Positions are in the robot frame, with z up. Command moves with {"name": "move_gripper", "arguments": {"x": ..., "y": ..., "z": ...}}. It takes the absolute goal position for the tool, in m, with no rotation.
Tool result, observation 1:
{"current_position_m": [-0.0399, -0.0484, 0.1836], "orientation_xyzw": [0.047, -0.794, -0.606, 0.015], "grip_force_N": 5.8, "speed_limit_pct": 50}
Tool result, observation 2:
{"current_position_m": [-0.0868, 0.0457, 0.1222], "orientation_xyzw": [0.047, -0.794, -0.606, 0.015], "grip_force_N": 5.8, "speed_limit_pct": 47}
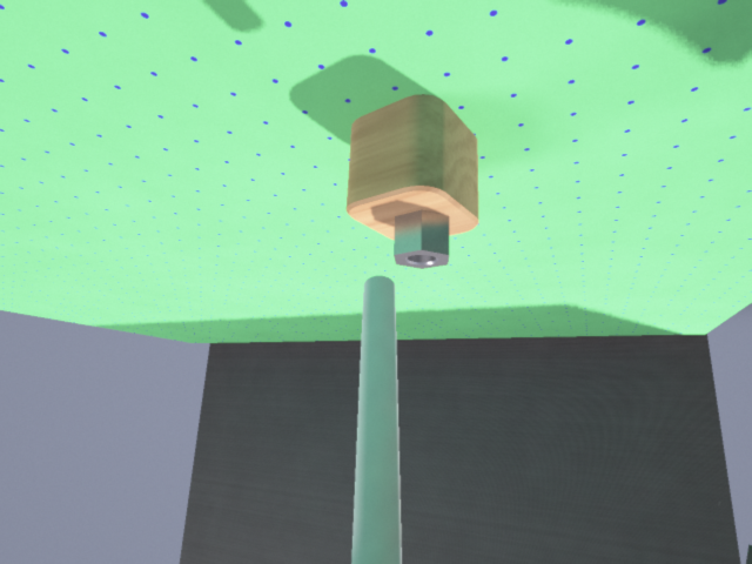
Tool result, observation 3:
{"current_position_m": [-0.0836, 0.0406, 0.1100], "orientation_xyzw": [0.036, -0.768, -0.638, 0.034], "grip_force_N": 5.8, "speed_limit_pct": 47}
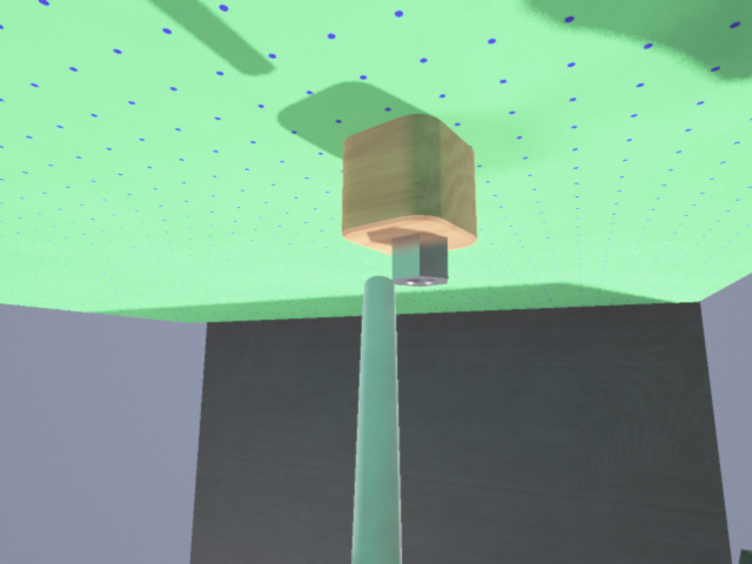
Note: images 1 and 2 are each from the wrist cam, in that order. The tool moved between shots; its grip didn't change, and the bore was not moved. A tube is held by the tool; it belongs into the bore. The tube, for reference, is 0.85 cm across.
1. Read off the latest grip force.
5.8 N
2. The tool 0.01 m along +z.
{"name": "move_gripper", "arguments": {"x": -0.0836, "y": 0.0406, "z": 0.1200}}
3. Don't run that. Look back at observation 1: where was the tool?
[-0.0399, -0.0484, 0.1836]
